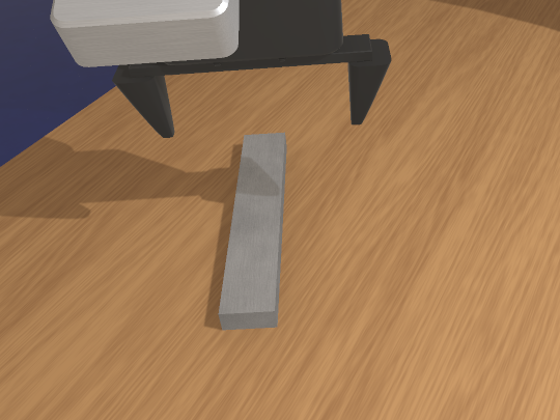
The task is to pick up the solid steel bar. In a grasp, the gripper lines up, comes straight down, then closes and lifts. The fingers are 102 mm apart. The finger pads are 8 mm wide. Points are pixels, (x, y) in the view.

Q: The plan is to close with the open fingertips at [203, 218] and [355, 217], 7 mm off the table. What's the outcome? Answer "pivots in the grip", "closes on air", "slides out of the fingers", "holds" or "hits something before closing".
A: holds
